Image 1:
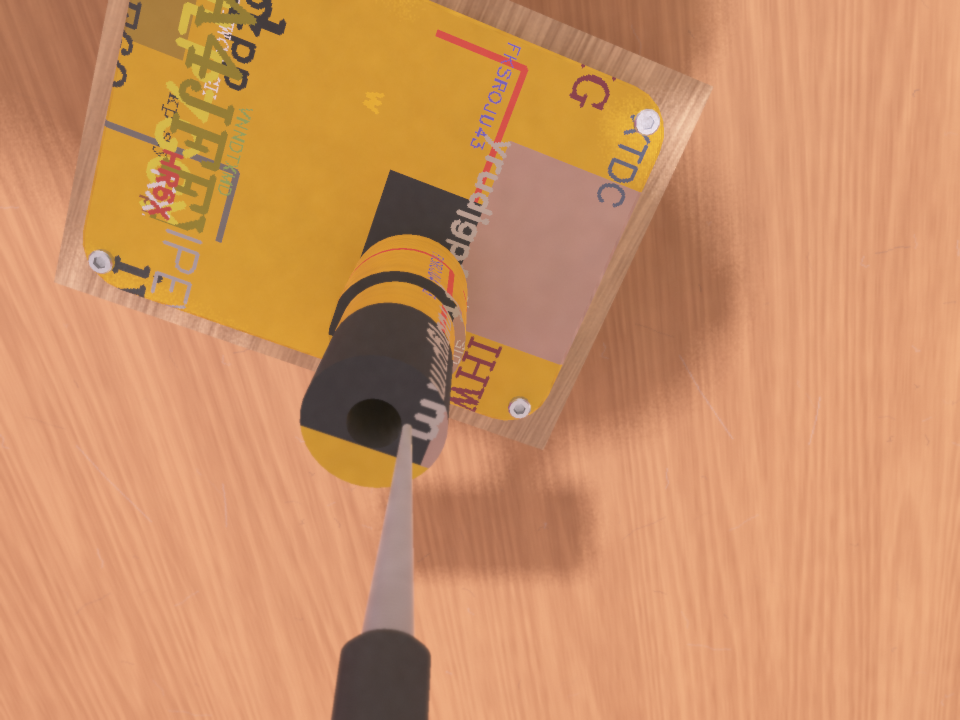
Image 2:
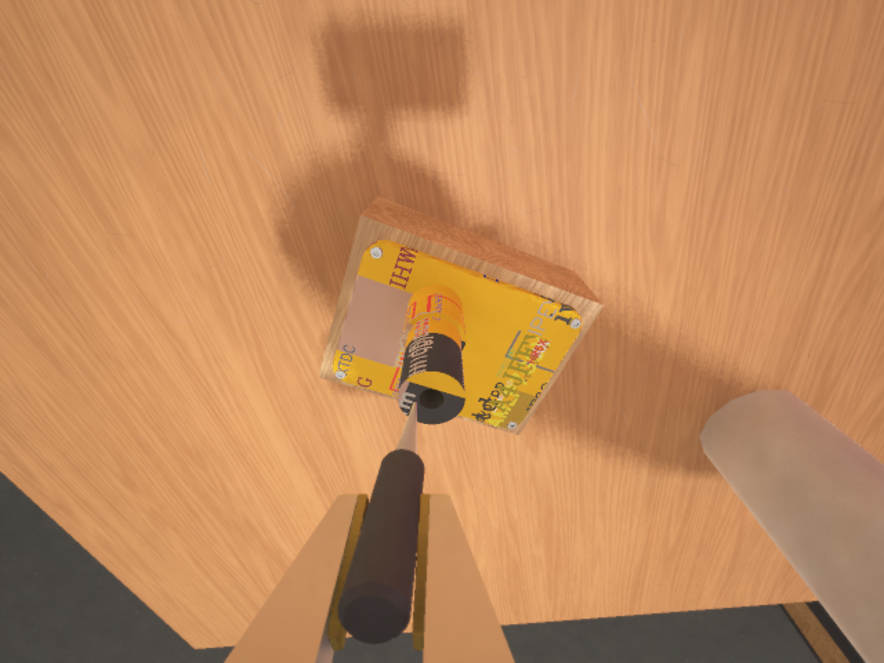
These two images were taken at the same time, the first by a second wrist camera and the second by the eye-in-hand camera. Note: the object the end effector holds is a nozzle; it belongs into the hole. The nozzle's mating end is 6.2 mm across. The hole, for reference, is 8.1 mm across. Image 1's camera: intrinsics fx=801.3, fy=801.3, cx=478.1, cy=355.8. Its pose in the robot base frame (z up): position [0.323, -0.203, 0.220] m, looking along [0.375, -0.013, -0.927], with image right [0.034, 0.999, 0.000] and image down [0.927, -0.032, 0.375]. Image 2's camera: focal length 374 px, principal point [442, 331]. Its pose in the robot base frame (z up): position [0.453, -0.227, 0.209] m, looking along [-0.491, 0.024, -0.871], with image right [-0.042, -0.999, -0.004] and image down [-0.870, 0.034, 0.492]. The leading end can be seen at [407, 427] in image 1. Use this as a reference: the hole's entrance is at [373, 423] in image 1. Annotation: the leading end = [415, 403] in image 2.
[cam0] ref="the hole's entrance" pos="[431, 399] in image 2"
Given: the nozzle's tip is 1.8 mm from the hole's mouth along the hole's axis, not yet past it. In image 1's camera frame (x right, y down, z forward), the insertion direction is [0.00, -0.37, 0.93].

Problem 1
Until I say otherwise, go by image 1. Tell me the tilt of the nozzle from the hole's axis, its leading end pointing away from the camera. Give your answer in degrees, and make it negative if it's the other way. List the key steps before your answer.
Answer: If it were straight, the nozzle would be seen about 28° from end-on
It's seen about 44° from end-on
Its tail end leans 44 - 28 = 16° away from the camera, so its leading end points toward the camera
Final answer: -16
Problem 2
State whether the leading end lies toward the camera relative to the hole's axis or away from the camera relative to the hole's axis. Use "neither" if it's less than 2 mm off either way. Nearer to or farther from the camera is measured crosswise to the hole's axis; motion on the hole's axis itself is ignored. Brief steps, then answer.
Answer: Image 1: leading end at [407, 427], hole at [373, 423]
Image 2: leading end at [415, 403], hole at [431, 399]
Let g be the gap along the axis, d the offset away from image 1's camera, and s the offset to the right in image 1
s ≈ 4.8 mm
In image 1 it looks -0.7 mm out along the axis: 0.47 g + 0.88 d - 0.04 s = -0.7
In image 2 it looks 1.6 mm out along the axis: 0.64 g - 0.76 d - 0.14 s = 1.6
Solving: g = 1.8 mm, d = -1.5 mm
Final answer: neither
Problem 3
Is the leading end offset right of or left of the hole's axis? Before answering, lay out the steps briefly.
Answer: Leading end at [407, 427], hole at [373, 423]
Gap along the axis ≈ 1.8 mm
Pushed straight in, it lands at [408, 421]
Its miss has a component of 32.9 px right
Scale that way ≈ 6.88 px/mm
Offset = 32.9 / 6.88 = 4.8 mm
Final answer: Right
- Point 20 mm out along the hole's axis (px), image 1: [354, 497]
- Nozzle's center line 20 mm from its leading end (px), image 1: [396, 539]
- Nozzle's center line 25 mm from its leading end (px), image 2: [407, 444]
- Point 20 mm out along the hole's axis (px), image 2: [429, 446]
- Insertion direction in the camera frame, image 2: [0.00, -0.49, 0.87]
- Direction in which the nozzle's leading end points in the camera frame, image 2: [0.01, -0.22, 0.98]
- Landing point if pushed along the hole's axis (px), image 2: [415, 400]
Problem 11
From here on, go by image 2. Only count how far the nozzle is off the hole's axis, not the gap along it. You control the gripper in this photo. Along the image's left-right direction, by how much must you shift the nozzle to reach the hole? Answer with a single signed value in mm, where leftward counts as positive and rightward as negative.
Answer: -5.0 mm
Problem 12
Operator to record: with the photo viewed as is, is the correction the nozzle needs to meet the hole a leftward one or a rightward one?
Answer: Rightward
